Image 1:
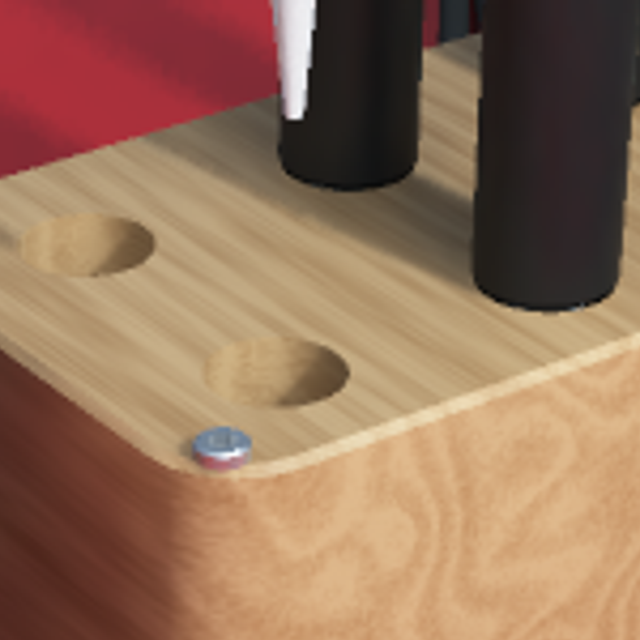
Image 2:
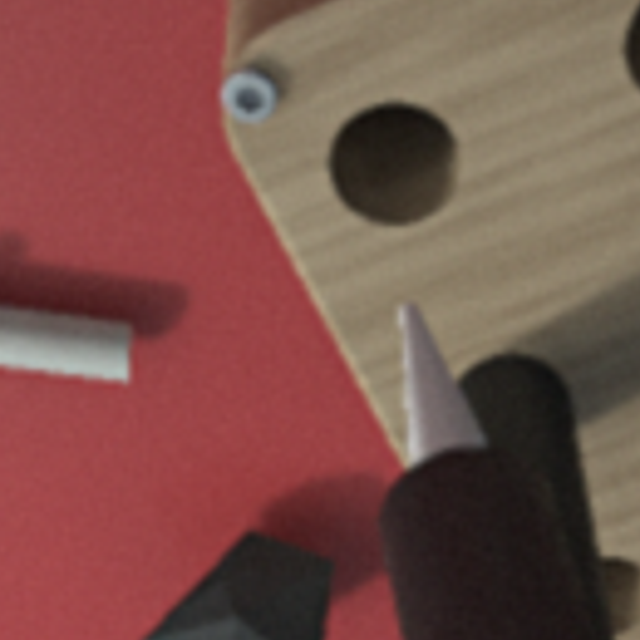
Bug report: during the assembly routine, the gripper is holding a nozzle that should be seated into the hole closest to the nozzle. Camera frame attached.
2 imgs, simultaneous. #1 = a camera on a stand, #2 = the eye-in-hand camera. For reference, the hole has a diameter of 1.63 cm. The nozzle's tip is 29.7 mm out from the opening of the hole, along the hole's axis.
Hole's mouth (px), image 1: (275, 372)
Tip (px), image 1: (294, 115)
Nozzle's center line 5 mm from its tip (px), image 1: (293, 69)
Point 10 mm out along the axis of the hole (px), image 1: (276, 289)
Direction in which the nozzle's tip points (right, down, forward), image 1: [0.03, 0.84, 0.54]
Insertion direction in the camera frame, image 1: [0.02, 0.78, 0.62]
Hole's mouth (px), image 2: (395, 165)
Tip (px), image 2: (410, 310)
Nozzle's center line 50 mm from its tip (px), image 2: (488, 605)
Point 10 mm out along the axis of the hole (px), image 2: (398, 206)
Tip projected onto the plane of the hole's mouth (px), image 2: (399, 179)
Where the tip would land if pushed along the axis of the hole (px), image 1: (291, 368)
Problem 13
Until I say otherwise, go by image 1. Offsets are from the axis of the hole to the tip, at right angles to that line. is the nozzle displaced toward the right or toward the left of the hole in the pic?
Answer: toward the right
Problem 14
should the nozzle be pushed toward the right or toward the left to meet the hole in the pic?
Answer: toward the left
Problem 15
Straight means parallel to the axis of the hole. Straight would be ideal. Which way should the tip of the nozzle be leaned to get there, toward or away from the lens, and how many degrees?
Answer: Away from the lens, 6°
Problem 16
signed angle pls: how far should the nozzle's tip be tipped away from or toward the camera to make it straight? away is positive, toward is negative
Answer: +6°
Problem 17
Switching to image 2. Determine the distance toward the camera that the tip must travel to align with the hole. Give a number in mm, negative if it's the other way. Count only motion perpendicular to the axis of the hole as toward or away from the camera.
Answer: 2
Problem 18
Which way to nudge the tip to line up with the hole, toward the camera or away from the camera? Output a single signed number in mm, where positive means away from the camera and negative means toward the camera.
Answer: -2
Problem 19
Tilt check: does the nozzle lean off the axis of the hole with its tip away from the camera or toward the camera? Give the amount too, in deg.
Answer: Toward, 1 degree
